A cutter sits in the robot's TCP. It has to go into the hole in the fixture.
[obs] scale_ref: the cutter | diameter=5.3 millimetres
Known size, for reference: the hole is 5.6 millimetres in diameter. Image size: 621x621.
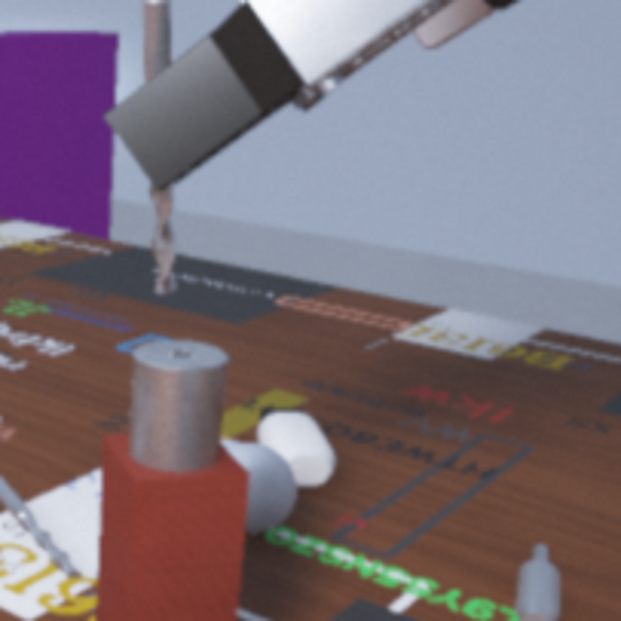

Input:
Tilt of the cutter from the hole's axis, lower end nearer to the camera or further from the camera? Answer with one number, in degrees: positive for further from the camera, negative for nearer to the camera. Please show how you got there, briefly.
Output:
If it were straight, the cutter would be seen about 75° from end-on
It's seen about 55° from end-on
Its top leans 75 - 55 = 20° nearer to the camera, so its lower end points further from the camera
Answer: 20
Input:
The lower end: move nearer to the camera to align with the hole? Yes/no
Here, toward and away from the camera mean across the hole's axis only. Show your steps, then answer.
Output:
Lower end at [164, 290], hole at [180, 353]
Gap along the axis ≈ 11.1 mm
Pushed straight in, it lands at [162, 338]
Its miss has a component of 14.1 px further from the camera
Scale that way ≈ 1.37 px/mm
Offset = 14.1 / 1.37 = 10.3 mm
Answer: Yes
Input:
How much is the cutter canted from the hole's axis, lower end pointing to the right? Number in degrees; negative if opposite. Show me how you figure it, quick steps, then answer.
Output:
Lower end at [164, 290]
50 mm back along its center line: [158, 75]
If it were straight, that would be at [179, 52]
The difference has a component of 18.1 px to the left
At about 5.1 px/mm, that's 18.1 / 5.1 = 3.5 mm
Its top leans asin(3.5 / 50) = 4° that way, so its lower end points to the right
Answer: 4
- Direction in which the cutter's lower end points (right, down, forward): [0.10, 0.77, 0.63]
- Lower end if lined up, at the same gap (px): [183, 303]
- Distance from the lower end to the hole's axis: 11.1 mm
